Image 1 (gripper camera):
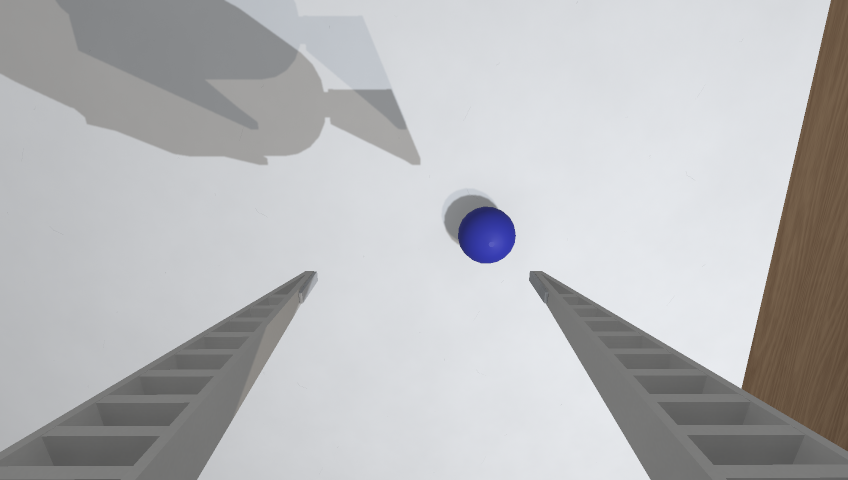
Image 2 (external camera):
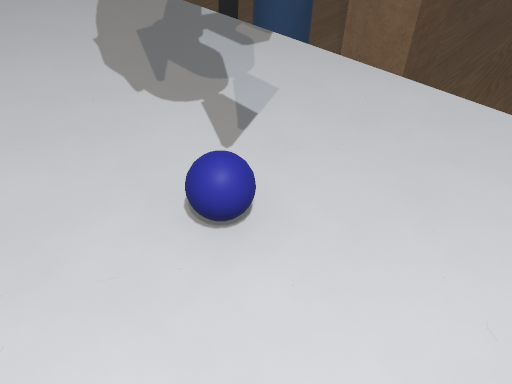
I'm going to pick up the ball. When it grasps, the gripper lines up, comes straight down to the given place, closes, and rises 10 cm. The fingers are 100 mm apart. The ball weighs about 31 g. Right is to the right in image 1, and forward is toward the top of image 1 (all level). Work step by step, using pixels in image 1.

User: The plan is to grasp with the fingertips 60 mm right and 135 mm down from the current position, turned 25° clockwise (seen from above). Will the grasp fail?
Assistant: Open fingertips: [441, 184] and [547, 234]
Their height above the table: 13 mm
Way in: clear.
The fingers overlap it by 24 mm from their tips.
They only catch its edge, so the first finger pushes it aside.
Answer: Yes
